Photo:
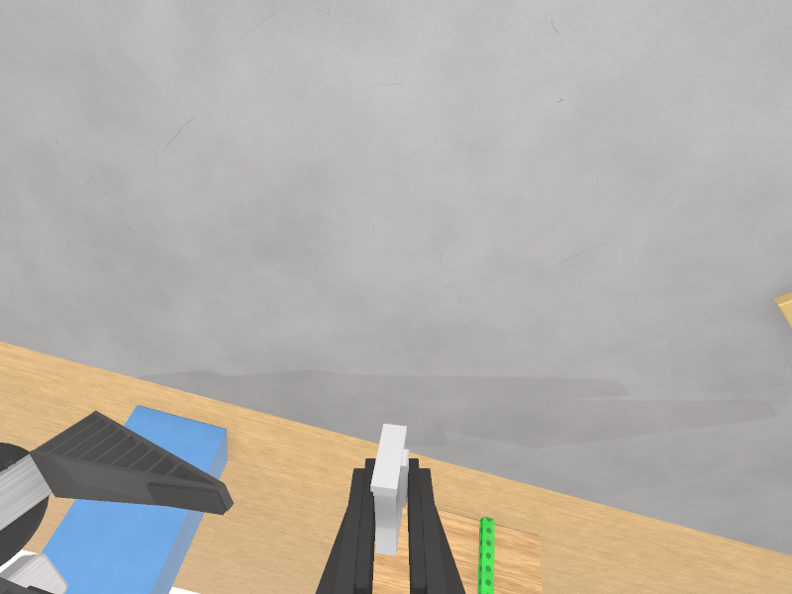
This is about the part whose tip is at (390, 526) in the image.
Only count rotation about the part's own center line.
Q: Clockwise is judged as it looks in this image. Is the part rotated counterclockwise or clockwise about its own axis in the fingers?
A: Clockwise
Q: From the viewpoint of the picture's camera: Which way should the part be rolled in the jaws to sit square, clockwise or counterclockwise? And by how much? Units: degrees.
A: Counterclockwise, 8°
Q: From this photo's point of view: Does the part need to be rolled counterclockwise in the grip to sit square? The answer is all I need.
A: Yes
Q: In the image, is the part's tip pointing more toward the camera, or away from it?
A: Away
